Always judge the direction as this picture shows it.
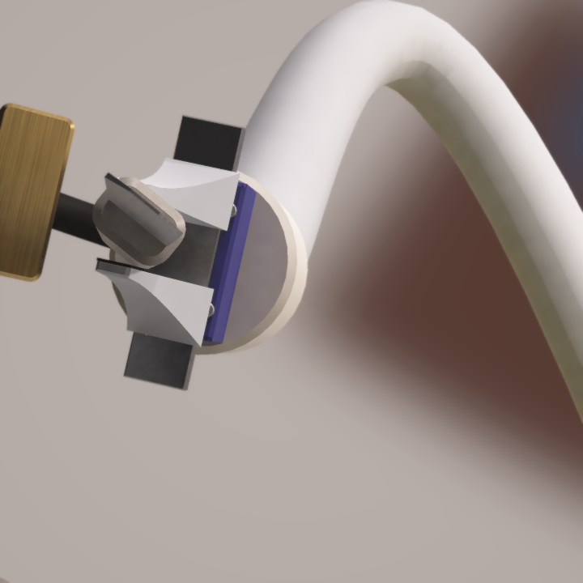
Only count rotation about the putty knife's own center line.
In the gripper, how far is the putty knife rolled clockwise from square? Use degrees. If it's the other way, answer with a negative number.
26
